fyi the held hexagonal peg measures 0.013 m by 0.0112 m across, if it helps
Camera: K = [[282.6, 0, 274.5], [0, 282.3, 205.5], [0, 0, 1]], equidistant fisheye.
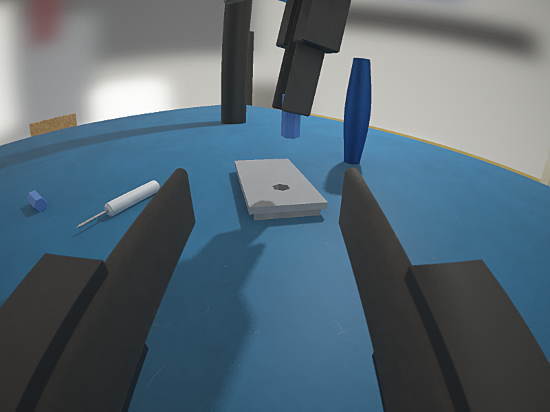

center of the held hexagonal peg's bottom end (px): (290, 136)
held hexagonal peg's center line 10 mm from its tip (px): (290, 122)
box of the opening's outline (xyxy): [272, 184, 289, 190]
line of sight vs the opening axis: 68°
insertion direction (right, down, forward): [-0.03, 0.90, 0.44]
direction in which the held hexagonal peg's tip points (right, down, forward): [-0.02, 0.88, 0.47]
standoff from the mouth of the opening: 0.0374 m
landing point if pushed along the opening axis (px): (287, 186)
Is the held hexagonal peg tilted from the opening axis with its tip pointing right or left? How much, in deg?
1° right
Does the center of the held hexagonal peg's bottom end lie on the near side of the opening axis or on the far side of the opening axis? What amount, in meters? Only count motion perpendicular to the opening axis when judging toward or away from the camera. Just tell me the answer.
0.0022 m to the far side
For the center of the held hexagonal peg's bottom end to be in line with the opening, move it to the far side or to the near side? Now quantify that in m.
0.0022 m to the near side
